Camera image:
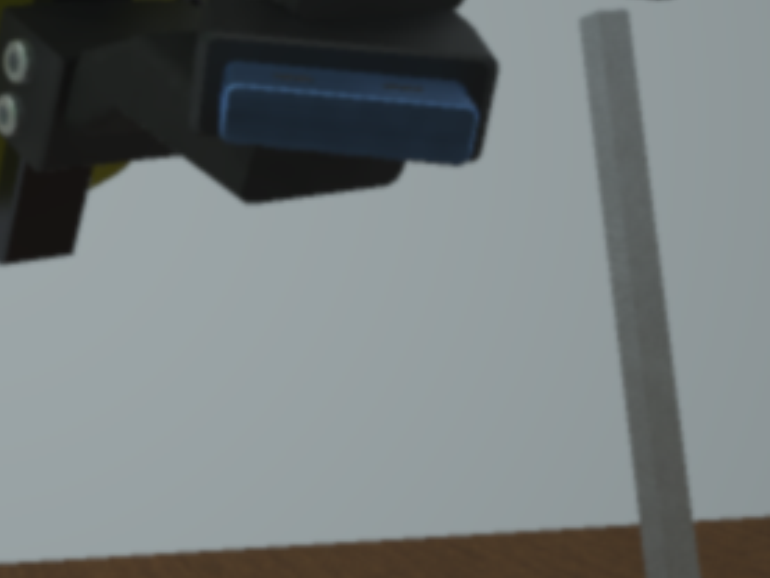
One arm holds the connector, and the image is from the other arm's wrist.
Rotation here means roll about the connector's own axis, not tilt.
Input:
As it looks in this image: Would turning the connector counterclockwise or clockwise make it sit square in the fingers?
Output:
clockwise

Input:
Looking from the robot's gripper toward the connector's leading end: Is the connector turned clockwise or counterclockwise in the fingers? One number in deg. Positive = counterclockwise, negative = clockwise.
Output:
-8

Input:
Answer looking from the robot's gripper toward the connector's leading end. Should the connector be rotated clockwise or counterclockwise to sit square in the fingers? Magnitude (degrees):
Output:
8° counterclockwise

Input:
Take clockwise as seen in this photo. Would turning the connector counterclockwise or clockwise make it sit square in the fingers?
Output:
clockwise
